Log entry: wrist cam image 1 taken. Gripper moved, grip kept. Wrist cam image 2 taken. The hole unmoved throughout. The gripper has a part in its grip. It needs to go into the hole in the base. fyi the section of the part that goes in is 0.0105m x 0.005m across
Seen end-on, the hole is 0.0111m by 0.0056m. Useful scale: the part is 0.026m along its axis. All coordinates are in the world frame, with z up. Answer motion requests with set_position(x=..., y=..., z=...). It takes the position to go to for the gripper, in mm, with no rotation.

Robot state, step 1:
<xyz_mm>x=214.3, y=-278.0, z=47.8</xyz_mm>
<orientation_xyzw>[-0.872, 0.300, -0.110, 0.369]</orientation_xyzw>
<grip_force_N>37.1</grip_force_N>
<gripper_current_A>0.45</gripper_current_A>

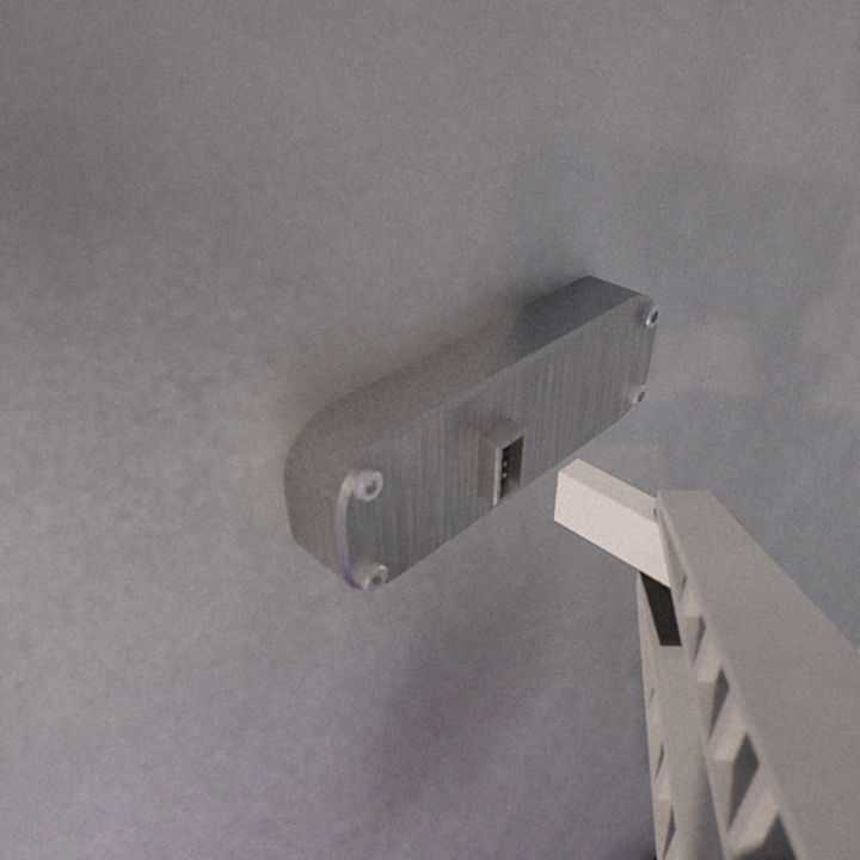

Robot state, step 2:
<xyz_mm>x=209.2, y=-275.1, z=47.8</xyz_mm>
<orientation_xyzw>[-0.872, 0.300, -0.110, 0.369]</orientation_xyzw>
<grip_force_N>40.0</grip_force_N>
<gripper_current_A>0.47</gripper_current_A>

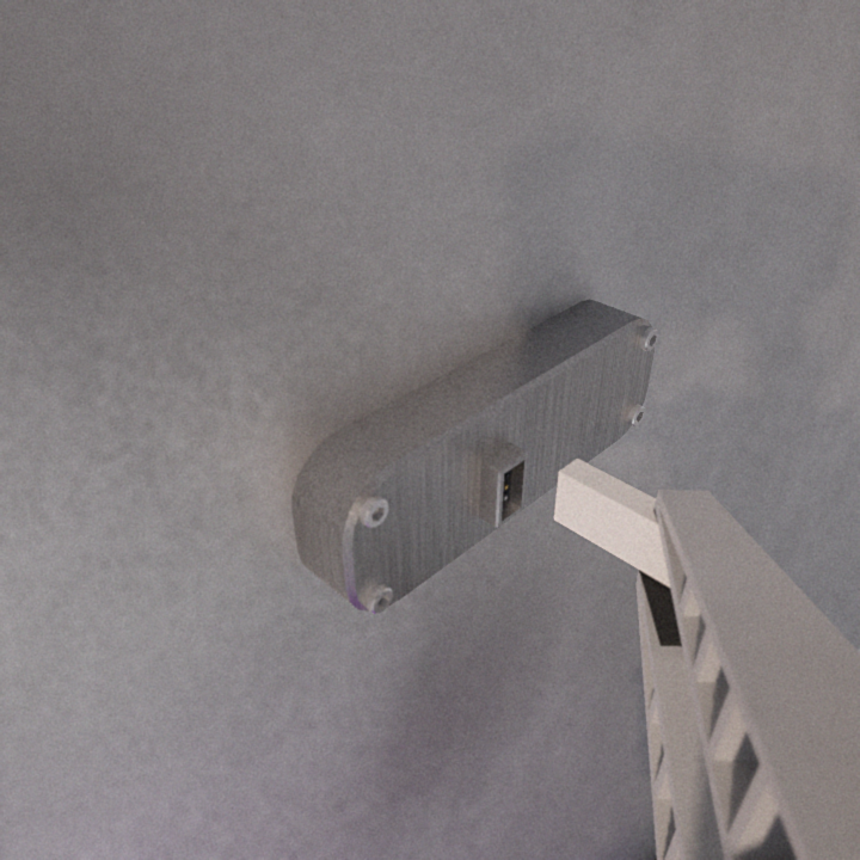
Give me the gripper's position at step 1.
x=214.3, y=-278.0, z=47.8
